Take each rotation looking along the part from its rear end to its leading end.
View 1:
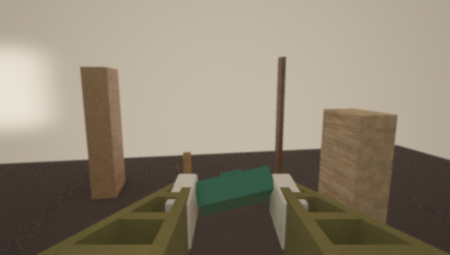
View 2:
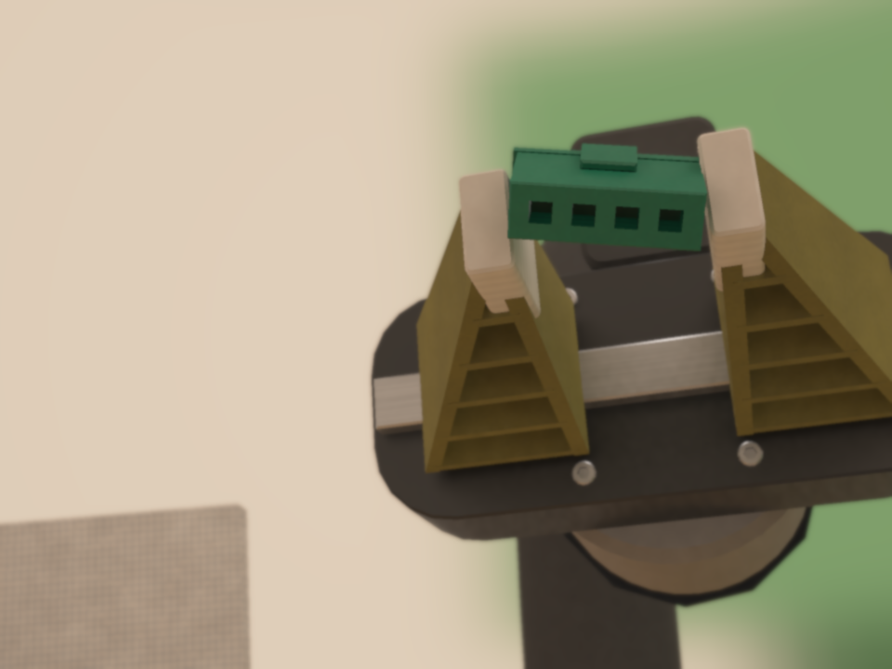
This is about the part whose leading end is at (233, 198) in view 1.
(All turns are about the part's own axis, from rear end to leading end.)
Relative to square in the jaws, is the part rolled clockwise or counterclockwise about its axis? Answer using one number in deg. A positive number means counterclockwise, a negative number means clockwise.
13
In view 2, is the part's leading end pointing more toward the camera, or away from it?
toward
